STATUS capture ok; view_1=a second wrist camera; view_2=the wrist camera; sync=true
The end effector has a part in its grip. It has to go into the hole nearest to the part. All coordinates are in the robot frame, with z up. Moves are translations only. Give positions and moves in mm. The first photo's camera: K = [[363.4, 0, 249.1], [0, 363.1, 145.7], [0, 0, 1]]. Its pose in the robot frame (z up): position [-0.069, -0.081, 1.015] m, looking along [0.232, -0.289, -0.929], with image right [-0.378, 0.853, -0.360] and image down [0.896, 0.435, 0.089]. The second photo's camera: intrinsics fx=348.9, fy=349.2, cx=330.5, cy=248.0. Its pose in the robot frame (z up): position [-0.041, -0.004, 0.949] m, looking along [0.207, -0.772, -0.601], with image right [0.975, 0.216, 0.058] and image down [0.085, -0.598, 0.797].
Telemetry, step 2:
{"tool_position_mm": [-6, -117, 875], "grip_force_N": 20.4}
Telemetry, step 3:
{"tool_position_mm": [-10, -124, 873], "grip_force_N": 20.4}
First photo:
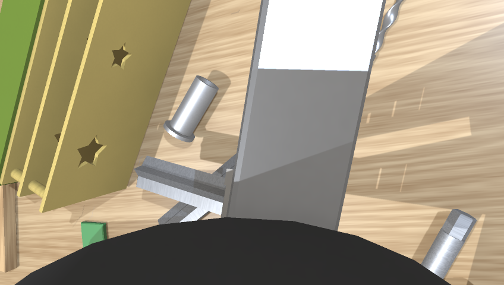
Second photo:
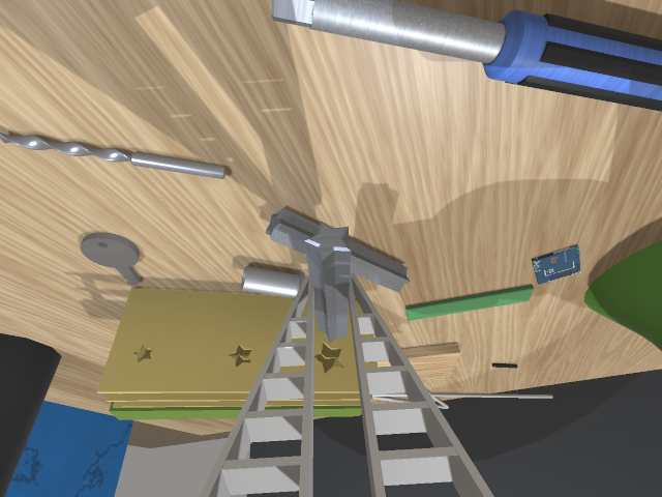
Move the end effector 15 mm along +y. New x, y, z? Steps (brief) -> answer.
Now at [-10, -124, 873]
Move by [0, 15, 0]
x: -10 + 0 = -10
y: -124 + 15 = -109
z: 873 + 0 = 873
So: [-10, -109, 873]
